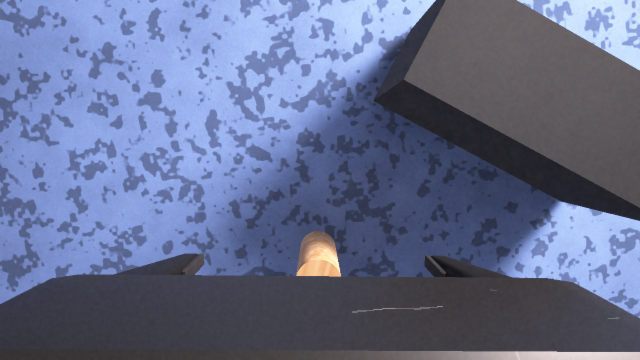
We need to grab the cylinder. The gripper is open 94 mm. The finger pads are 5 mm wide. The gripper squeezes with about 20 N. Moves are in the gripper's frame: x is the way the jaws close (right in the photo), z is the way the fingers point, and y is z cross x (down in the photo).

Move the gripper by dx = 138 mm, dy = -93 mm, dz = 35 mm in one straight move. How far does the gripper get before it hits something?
About 63 mm

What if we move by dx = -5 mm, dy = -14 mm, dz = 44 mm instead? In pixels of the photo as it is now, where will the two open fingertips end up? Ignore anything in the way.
(219, 206) and (391, 208)
